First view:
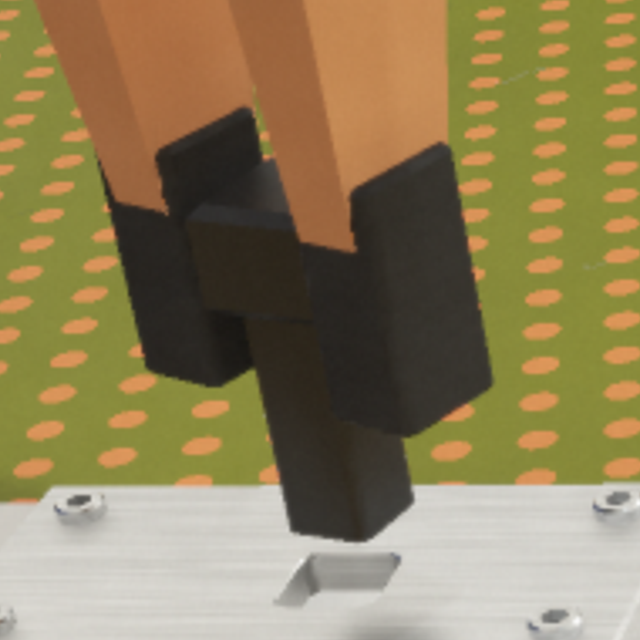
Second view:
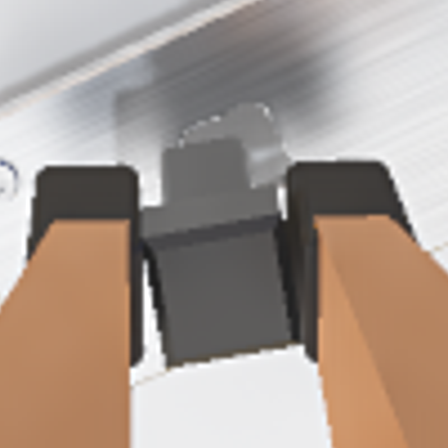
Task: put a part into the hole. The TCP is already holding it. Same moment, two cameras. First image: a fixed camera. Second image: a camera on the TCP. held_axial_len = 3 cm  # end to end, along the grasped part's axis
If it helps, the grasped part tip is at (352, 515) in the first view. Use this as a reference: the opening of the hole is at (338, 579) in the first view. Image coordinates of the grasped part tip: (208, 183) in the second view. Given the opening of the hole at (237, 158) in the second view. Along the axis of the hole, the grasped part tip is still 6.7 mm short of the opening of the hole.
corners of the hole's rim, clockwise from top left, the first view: (306, 553), (404, 553), (370, 606), (270, 606)
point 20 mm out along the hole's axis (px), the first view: (293, 366)
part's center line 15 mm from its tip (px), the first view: (319, 352)
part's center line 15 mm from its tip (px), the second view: (215, 236)
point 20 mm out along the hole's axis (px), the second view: (250, 225)
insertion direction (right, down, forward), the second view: [-0.01, -0.32, 0.95]
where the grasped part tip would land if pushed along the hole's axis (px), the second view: (205, 162)
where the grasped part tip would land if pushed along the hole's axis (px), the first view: (367, 585)
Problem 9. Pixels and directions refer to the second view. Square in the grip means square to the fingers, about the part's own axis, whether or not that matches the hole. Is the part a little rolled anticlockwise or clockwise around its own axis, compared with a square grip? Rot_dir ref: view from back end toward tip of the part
anticlockwise
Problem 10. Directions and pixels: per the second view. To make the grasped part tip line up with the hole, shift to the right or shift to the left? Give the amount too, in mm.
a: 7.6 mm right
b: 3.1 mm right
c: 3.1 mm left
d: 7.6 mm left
b
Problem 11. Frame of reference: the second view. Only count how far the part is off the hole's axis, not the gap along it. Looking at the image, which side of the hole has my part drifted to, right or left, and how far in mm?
Left, 3.1 mm
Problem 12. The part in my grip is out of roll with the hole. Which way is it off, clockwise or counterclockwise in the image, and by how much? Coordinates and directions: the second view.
Clockwise, by 15.2°.
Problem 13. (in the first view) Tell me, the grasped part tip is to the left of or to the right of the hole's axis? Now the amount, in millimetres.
2.3 mm right
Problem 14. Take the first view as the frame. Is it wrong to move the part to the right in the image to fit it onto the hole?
Yes
